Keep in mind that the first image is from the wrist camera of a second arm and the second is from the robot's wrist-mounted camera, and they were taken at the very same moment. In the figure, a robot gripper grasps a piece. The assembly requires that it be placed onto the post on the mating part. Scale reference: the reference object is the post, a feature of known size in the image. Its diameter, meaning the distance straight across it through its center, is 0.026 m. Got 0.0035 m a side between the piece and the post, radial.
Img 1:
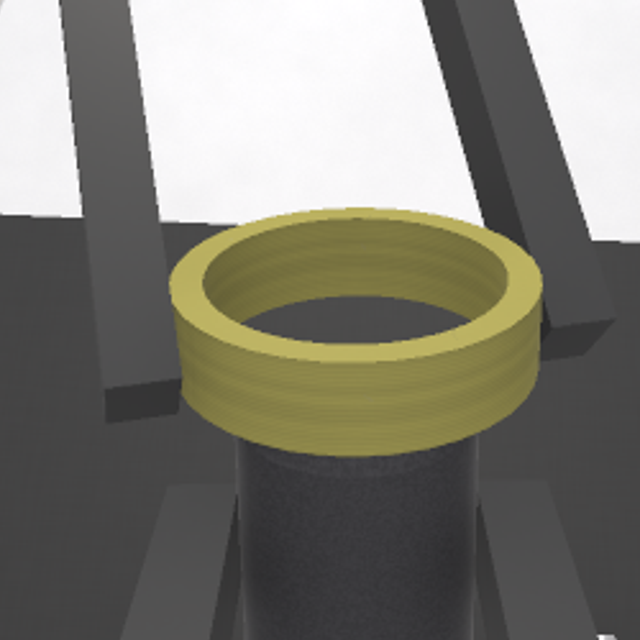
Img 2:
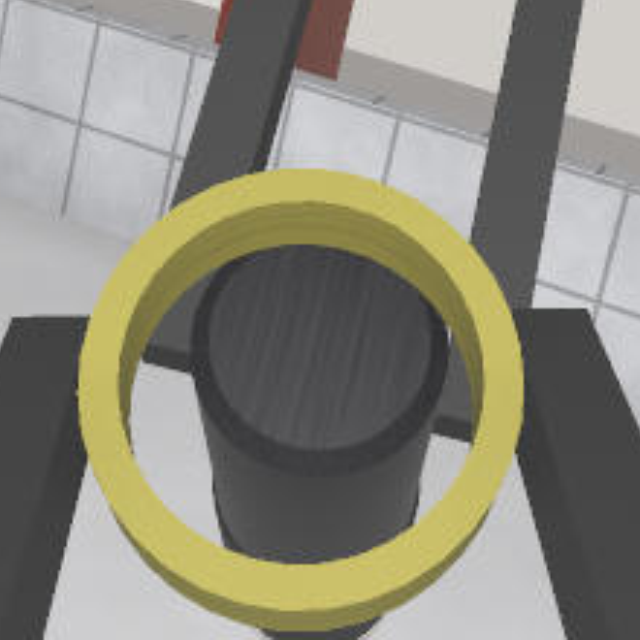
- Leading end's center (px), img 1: [356, 358]
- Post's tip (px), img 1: [356, 391]
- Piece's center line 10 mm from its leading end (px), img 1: [355, 276]
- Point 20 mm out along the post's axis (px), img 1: [354, 214]
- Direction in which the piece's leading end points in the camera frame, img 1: [0.01, 0.94, 0.33]
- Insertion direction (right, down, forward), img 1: [0.01, 0.94, 0.33]
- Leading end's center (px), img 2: [301, 404]
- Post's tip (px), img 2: [319, 336]
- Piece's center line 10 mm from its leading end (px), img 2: [301, 370]
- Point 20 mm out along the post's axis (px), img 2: [321, 256]
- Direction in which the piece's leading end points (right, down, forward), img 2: [-0.01, 0.57, 0.82]
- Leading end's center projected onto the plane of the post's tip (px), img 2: [301, 404]
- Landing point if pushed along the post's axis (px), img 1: [356, 360]

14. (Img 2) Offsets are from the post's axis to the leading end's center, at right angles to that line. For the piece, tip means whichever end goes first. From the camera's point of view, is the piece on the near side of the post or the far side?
The near side.

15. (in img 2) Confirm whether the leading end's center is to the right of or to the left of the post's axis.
Left

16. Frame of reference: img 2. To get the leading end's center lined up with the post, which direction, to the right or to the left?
Right
